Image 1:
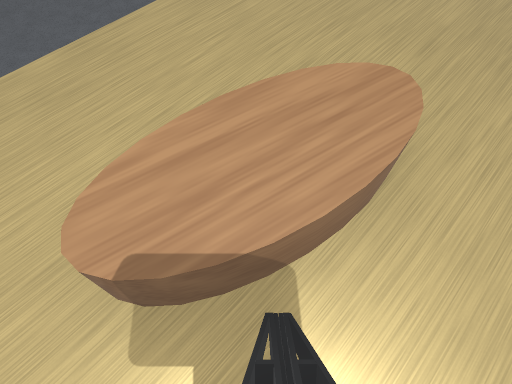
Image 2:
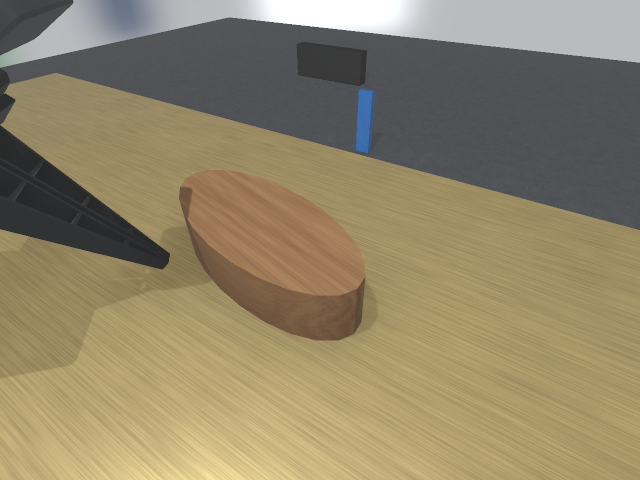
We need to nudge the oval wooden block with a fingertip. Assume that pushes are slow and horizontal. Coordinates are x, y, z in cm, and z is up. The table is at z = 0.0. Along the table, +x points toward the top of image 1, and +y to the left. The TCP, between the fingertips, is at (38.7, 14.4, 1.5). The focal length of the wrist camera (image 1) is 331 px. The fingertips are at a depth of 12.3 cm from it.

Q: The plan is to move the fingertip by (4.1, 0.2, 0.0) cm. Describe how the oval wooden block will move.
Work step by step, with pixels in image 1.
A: The push goes from (277, 320) to (268, 220).
In image 1, it goes mostly up.
The center of mass is at (265, 173). Projected to the push's height, it's at (265, 178).
The push's line passes through the center of mass.
Pushing up, through the center of mass, slides it with almost no turn.
Answer: It slides along with almost no turn.

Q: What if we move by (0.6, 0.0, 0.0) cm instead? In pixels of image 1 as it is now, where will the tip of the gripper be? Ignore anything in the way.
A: (277, 305)

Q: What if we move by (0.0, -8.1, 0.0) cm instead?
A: (494, 321)

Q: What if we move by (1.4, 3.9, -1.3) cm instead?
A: (183, 292)

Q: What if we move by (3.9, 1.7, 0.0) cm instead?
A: (236, 224)
